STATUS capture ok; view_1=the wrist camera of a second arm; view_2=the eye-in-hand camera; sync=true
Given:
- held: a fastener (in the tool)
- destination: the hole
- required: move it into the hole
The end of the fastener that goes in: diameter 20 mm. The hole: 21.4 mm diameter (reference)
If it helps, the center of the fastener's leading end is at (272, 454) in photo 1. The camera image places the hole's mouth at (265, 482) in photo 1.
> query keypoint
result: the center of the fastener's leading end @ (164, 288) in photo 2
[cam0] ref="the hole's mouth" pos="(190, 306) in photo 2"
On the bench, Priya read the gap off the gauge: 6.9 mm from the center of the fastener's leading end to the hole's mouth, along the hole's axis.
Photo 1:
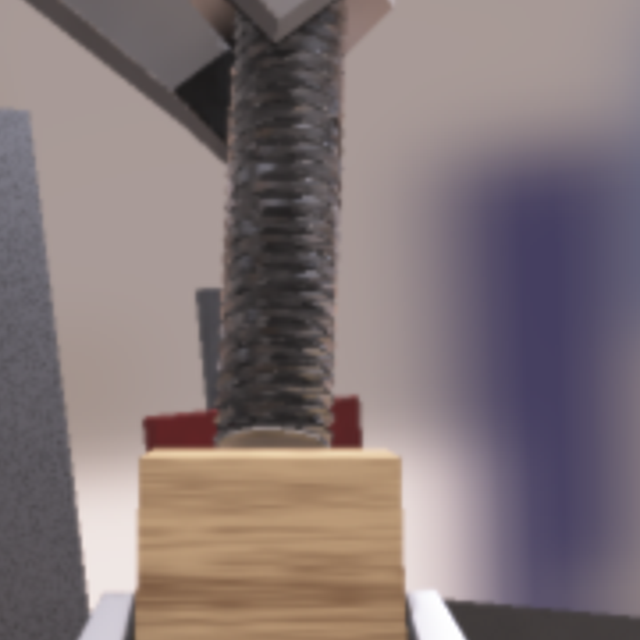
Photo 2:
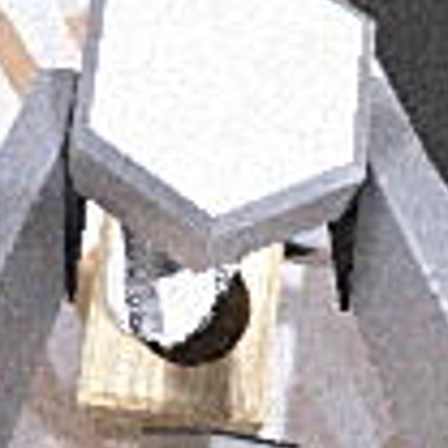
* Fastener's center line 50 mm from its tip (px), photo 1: (284, 174)
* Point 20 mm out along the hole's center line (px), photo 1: (265, 367)
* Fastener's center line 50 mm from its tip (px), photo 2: (188, 207)
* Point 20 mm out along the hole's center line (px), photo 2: (192, 283)
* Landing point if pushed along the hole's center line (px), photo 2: (164, 296)
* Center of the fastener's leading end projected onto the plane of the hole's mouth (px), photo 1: (273, 493)

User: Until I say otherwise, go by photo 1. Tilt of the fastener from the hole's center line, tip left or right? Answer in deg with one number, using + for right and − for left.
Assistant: -2

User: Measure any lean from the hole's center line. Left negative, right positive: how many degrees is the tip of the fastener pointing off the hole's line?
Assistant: -2°

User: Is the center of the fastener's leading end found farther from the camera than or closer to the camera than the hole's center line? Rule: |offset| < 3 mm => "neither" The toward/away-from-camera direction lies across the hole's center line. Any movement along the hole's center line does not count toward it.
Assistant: Farther

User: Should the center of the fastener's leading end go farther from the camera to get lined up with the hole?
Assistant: No

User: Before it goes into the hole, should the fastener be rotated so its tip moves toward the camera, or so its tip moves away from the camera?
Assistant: It should be rotated so its tip moves toward the camera.

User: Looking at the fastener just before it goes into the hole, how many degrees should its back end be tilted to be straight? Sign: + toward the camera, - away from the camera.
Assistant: -4°

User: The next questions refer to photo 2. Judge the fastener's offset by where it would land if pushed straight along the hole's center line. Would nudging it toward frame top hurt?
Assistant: Yes

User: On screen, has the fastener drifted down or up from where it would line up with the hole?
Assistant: Up

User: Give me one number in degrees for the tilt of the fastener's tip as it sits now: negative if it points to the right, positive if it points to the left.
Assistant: +4°

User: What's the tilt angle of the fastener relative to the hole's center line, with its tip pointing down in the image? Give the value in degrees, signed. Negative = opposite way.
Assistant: +2

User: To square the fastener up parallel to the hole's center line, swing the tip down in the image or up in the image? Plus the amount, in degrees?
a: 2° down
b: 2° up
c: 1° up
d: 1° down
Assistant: b
